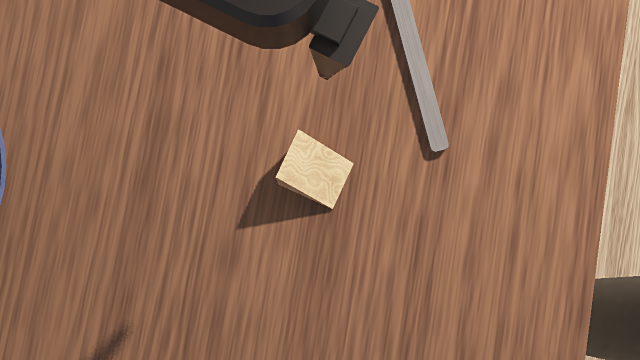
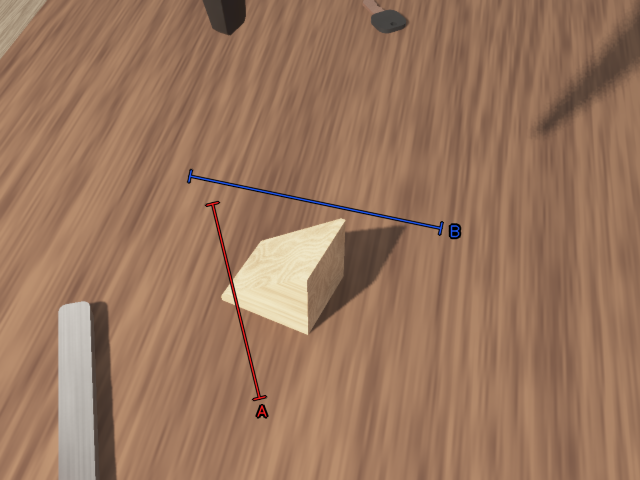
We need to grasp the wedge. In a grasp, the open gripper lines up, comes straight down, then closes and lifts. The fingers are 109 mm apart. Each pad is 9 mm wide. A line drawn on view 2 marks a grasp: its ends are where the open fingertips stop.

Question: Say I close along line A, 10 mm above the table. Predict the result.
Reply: It slips out as the fingers close.
